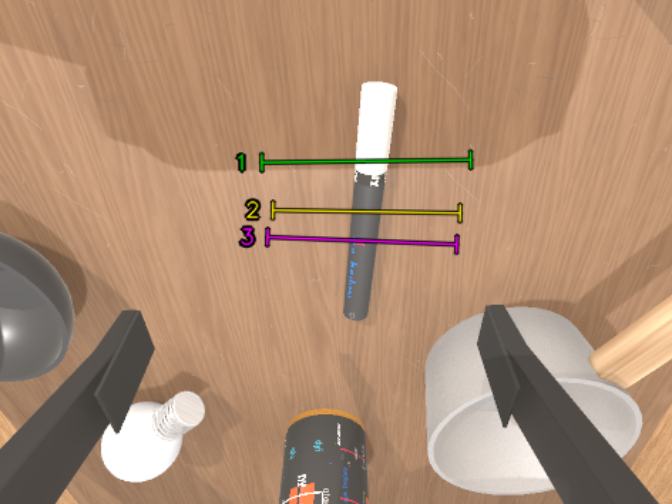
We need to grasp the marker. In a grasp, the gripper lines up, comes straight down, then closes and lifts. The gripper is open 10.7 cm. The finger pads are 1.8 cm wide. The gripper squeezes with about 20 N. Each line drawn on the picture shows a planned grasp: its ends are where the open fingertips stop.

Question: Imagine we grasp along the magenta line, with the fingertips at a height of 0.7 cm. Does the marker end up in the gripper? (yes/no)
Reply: yes
